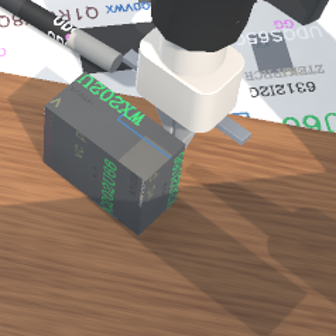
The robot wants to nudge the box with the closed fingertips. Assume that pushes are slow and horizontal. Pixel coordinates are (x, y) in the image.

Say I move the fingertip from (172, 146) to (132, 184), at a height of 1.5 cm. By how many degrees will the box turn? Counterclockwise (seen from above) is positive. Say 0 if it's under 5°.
-16
